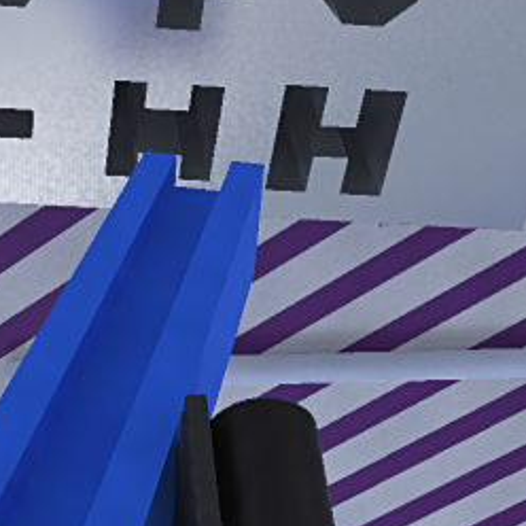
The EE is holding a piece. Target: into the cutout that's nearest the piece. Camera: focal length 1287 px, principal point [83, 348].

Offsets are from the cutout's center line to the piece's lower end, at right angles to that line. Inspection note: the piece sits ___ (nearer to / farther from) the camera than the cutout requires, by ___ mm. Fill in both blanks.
Nearer to, 2.7 mm

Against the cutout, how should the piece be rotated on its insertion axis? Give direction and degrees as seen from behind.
Clockwise 4°

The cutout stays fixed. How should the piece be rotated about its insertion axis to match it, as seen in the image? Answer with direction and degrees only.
clockwise 4 degrees

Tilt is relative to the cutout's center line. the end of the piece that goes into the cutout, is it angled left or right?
right

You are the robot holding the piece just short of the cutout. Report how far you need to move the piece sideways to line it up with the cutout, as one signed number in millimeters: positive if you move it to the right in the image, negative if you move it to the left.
-3.2 mm

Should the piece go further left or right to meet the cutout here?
left

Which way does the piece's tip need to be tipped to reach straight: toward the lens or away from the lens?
Toward the lens, by 14°.

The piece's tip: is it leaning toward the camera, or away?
away

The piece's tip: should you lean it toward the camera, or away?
toward
